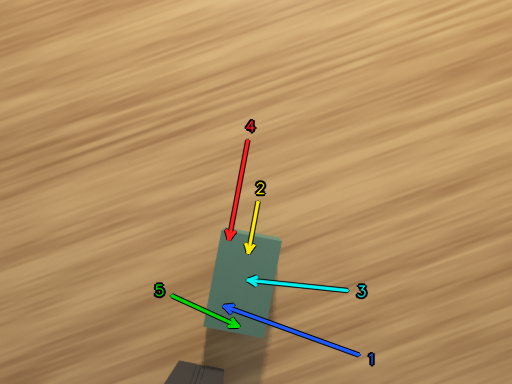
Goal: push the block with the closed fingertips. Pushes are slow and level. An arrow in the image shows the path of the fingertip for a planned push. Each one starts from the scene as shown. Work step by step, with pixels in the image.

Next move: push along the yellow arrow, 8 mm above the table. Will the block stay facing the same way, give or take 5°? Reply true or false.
Center of mass: (243, 279)
Path: (257, 202) to (248, 252)
The line of the push goes through the center of mass.
That leaves almost no lever to turn it.
Answer: true

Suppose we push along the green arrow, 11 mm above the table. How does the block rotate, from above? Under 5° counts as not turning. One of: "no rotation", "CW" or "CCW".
Center of mass: (243, 279)
Path: (172, 295) to (238, 326)
Looking along the push, its line passes 21 mm right of the center of mass.
Pushing on the right turns it counterclockwise.
Answer: CCW
